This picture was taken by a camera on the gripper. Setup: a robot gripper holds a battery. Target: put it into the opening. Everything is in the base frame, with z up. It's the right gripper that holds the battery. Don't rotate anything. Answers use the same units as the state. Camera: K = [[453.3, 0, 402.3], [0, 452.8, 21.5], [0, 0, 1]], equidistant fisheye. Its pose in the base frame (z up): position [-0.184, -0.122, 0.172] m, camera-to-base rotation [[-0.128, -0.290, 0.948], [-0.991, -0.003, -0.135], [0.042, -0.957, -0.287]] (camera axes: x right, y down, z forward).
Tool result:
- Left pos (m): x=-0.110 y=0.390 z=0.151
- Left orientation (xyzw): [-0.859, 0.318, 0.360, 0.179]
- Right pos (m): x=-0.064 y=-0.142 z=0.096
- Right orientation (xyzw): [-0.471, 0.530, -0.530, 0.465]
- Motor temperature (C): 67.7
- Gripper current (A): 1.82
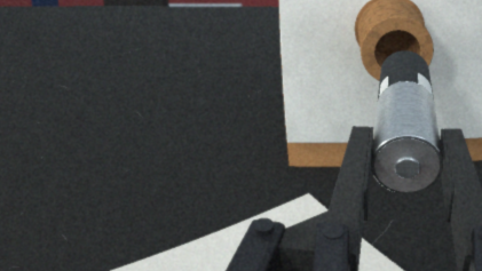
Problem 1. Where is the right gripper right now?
x=-0.064 y=-0.142 z=0.096

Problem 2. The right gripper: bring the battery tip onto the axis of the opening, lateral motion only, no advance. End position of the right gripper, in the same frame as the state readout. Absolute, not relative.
x=-0.064 y=-0.142 z=0.096

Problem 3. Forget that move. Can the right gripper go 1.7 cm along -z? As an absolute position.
x=-0.064 y=-0.142 z=0.079
